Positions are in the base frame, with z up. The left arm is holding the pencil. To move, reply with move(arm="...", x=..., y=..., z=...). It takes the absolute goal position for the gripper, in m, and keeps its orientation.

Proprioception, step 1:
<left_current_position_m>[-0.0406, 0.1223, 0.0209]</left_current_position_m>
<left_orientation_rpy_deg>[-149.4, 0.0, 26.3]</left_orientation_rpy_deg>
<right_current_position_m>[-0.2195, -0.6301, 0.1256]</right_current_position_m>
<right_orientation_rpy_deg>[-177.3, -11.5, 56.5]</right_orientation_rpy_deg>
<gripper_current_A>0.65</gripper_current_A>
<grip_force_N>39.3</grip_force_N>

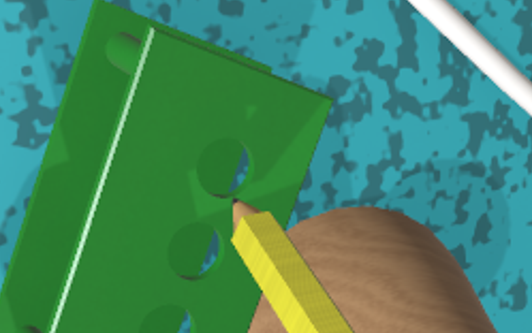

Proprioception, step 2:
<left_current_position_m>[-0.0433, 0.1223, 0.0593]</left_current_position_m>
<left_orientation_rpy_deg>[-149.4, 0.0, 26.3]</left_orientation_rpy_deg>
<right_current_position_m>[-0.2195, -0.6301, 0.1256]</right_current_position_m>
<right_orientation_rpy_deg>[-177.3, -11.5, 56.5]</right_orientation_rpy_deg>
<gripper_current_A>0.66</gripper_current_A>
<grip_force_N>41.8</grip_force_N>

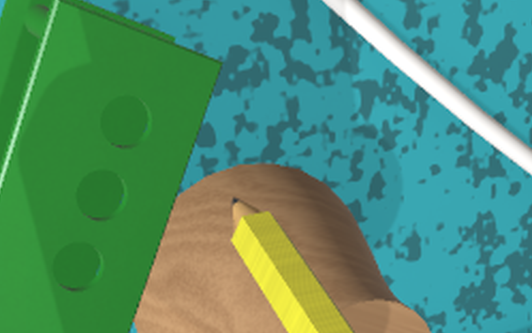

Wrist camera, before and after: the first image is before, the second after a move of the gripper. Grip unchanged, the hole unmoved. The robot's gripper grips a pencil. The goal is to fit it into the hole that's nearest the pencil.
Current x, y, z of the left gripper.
[-0.0433, 0.1223, 0.0593]
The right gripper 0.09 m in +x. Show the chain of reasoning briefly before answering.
Now at [-0.2195, -0.6301, 0.1256]
Move by [0.0900, 0.0000, 0.0000]
x: -0.2195 + 0.0900 = -0.1295
y: -0.6301 + 0.0000 = -0.6301
z: 0.1256 + 0.0000 = 0.1256
Answer: move(arm="right", x=-0.1295, y=-0.6301, z=0.1256)
